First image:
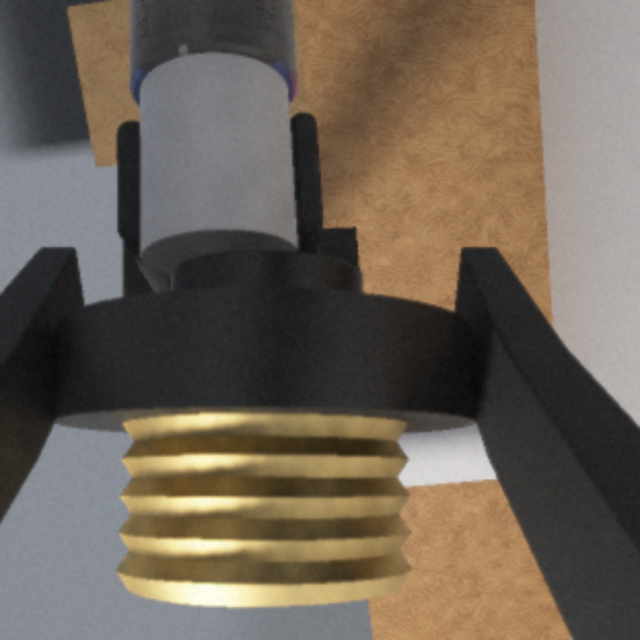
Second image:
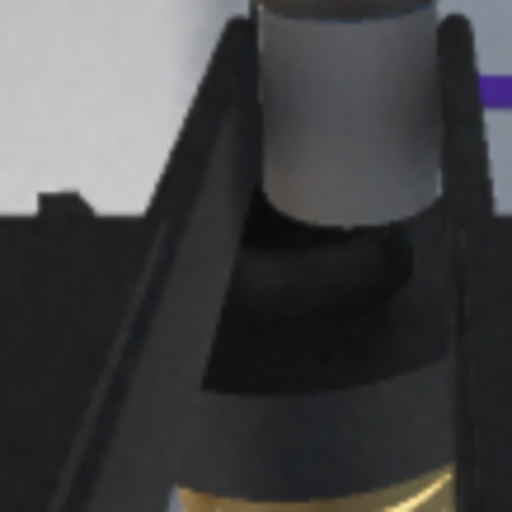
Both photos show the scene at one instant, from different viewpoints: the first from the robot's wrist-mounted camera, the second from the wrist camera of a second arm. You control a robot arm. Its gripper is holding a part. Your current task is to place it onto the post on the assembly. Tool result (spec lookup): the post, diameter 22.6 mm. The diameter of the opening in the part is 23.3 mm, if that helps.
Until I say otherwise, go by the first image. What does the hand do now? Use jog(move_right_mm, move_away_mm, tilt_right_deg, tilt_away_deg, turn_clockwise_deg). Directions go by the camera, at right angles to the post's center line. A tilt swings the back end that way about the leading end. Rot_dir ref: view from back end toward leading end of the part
jog(-6.8, -0.6, 3, -3, 0)
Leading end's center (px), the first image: (268, 276)
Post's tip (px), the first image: (220, 257)
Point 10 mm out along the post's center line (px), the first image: (222, 323)
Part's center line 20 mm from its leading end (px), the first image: (266, 414)
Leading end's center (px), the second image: (301, 210)
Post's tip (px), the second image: (353, 184)
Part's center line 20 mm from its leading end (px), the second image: (315, 352)
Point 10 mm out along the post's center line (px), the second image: (355, 255)
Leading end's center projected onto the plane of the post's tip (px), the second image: (300, 188)
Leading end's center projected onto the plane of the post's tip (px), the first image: (267, 256)
